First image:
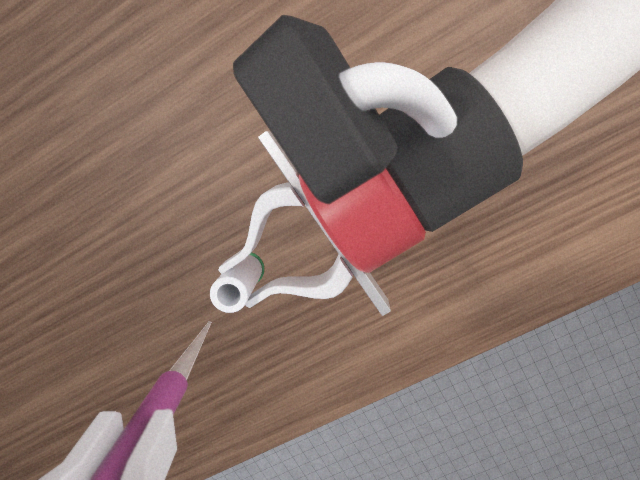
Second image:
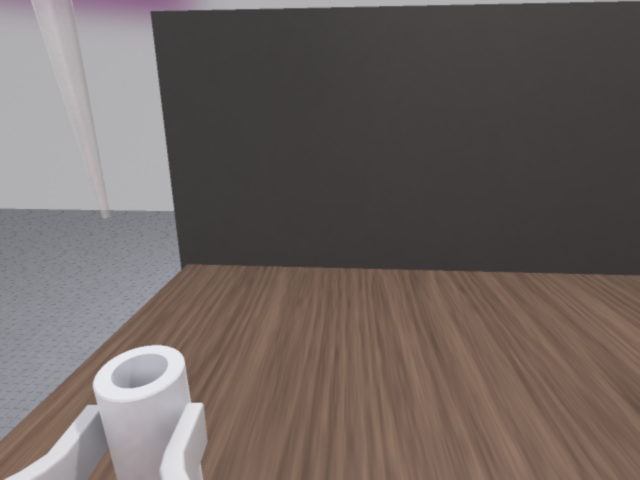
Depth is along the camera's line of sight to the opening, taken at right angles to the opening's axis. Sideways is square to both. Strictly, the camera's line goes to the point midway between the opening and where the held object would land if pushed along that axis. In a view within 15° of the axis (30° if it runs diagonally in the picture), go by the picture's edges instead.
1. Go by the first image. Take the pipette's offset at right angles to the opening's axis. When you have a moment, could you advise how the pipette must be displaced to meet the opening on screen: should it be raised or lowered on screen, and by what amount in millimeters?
Lowered, 1.9 mm

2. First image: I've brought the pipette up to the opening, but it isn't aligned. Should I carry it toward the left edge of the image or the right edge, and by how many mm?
The left edge, 1.4 mm

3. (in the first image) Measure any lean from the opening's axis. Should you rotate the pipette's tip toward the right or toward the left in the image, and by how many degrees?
Toward the right, 3°

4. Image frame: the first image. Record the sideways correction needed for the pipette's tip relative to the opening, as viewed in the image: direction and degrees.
Right, 3°

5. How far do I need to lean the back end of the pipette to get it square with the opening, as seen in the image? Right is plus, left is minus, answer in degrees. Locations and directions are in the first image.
-3°
